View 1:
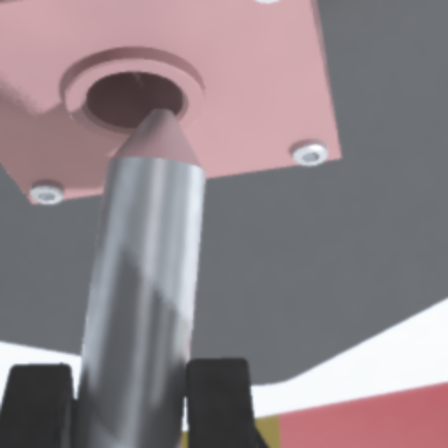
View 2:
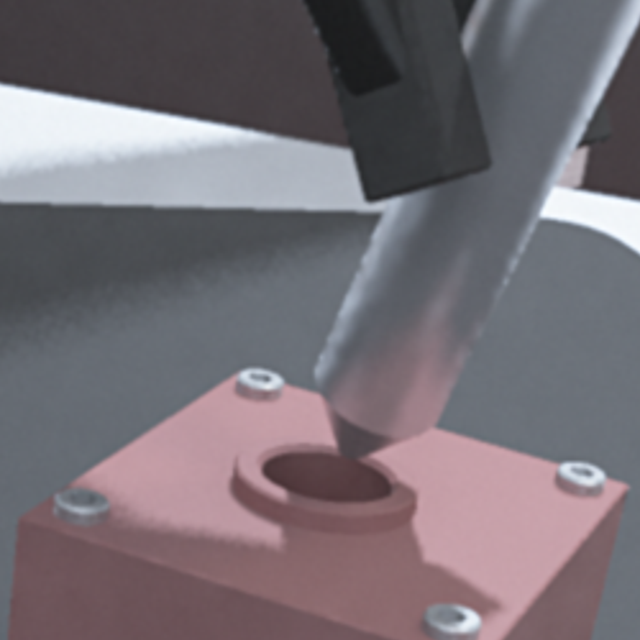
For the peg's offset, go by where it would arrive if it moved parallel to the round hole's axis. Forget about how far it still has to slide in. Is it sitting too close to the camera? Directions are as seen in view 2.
No
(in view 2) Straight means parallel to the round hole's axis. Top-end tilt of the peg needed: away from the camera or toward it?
The top end needs tilting 16° away from the camera.
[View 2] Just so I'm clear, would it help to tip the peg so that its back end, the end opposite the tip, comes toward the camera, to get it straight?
No
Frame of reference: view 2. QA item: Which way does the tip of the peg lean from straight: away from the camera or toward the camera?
The tip leans 16° away from the camera.
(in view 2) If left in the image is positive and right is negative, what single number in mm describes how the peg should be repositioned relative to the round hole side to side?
+2.3 mm
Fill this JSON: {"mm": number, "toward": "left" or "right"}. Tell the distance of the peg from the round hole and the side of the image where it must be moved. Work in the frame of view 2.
{"mm": 2.3, "toward": "left"}
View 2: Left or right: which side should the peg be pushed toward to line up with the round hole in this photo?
left
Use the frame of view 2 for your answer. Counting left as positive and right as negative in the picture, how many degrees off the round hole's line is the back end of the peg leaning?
-12°
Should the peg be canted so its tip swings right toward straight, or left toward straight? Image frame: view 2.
Right
